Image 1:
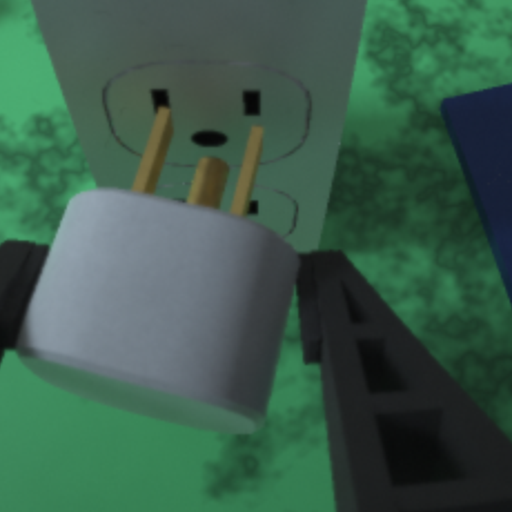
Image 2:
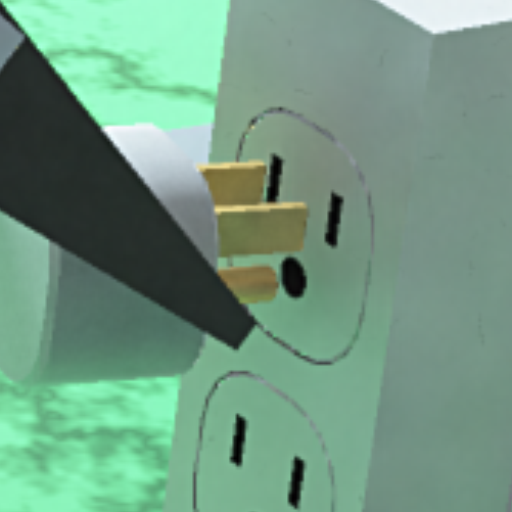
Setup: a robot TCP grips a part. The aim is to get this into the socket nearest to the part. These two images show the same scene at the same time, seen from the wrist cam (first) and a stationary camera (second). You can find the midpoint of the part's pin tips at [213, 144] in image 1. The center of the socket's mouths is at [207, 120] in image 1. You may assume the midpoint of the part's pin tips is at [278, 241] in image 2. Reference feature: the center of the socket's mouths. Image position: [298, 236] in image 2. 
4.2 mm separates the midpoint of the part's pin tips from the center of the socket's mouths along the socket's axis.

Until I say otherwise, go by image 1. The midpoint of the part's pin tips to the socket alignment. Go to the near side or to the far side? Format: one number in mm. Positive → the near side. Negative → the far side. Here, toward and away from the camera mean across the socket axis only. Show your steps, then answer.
Image 1: tip at [213, 144], socket at [207, 120]
Image 2: tip at [278, 241], socket at [298, 236]
Let g be the gap along the axis, d the offset away from image 1's camera, and s the offset to the right in image 1
s ≈ 1.0 mm
In image 1 it looks 3.4 mm out along the axis: 0.87 g + 0.49 d = 3.4
In image 2 it looks 0.2 mm across the axis (down is positive): 0.83 d + 0.56 s = 0.2
Solving: g = 4.2 mm, d = -0.4 mm
Final answer: -0.4

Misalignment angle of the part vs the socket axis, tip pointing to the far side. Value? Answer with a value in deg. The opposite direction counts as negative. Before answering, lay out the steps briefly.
If it were straight, the part would be seen about 63° from end-on
It's seen about 63° from end-on
Its tail end leans 63 - 63 = 0°
Final answer: 0

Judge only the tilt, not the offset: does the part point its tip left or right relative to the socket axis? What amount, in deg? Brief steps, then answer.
Tip at [213, 144]
30 mm back along its center line: [156, 341]
If it were straight, that would be at [208, 348]
The difference has a component of 52.2 px left
At about 8.14 px/mm, that's 52.2 / 8.14 = 6.4 mm
Its tail end leans asin(6.4 / 30) = 12° that way, so its tip points right
Final answer: right, 12°

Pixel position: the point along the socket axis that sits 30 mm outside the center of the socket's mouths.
[201, 318]

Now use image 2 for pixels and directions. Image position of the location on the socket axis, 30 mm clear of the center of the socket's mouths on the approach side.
[110, 274]

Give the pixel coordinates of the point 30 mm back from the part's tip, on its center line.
[64, 256]

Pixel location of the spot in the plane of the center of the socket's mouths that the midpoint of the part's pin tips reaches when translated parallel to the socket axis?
[303, 236]

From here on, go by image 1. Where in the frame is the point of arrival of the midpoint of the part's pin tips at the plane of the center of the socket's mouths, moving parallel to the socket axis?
[214, 119]
